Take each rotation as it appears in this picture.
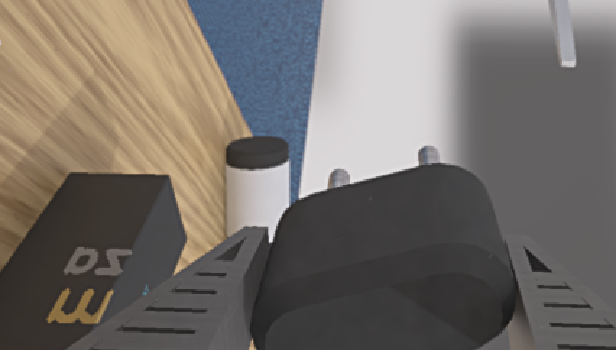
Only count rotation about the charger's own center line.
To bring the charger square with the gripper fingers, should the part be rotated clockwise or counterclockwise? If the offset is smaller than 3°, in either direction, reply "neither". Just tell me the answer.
clockwise
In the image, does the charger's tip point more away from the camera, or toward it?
away
